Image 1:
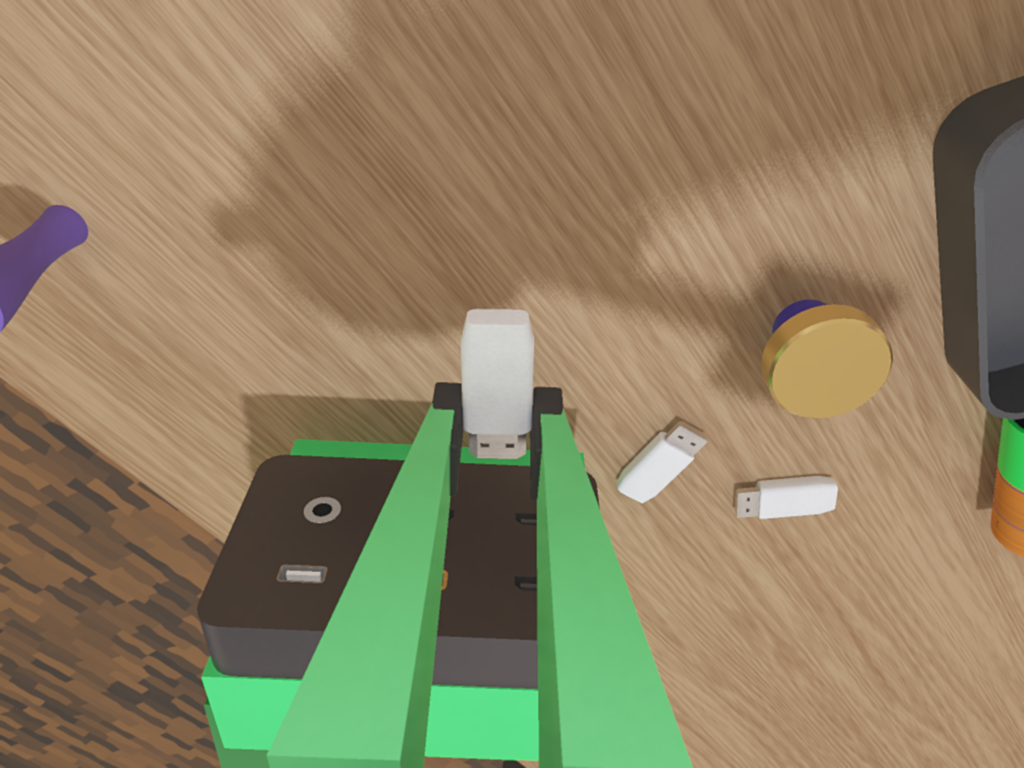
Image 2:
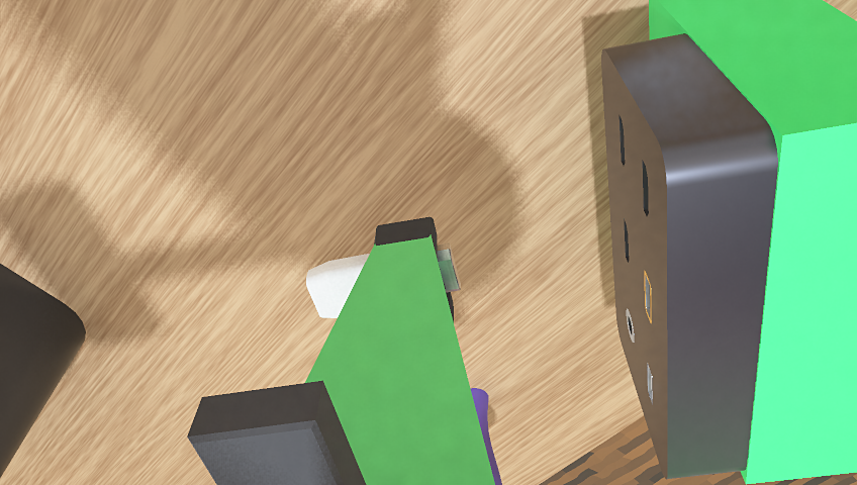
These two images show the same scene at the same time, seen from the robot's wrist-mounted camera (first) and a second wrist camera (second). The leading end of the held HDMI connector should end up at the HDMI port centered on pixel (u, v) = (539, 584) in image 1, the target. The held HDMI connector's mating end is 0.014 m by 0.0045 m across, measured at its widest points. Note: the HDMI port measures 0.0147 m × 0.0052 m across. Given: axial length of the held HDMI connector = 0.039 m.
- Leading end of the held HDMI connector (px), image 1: (497, 453)
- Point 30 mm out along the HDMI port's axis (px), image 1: (547, 509)
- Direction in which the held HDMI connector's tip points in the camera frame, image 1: [-0.01, 0.82, 0.57]
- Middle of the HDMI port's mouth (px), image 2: (645, 190)
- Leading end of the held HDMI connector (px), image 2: (455, 268)
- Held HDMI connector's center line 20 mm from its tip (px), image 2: (382, 281)
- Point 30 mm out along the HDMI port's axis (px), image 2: (523, 210)
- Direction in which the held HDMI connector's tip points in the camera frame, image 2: [0.97, -0.18, -0.15]
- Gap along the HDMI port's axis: 50 mm
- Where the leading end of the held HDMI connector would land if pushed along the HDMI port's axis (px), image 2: (647, 239)
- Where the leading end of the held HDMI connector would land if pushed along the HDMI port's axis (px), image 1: (491, 584)
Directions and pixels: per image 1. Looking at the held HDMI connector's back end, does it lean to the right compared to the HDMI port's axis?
No
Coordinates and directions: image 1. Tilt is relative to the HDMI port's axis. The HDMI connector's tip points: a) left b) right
b
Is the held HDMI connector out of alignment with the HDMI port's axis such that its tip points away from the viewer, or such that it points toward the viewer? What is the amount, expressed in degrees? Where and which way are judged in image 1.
0°
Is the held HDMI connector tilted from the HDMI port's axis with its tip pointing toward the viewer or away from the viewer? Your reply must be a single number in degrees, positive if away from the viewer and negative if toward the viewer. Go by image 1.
0
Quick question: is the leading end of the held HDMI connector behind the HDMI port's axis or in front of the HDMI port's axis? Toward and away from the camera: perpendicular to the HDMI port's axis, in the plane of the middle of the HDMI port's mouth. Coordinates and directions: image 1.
In front
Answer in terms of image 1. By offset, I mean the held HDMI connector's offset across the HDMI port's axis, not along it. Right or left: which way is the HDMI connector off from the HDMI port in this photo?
It's off to the left.
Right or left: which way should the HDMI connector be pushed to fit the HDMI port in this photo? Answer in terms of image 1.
It should be pushed to the right.
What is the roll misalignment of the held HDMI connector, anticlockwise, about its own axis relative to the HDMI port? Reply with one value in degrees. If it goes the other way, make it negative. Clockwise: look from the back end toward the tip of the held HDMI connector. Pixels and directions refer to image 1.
0
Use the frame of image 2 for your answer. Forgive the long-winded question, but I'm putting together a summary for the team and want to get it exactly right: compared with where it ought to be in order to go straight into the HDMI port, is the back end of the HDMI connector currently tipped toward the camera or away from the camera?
Away
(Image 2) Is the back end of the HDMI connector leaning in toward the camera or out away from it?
away
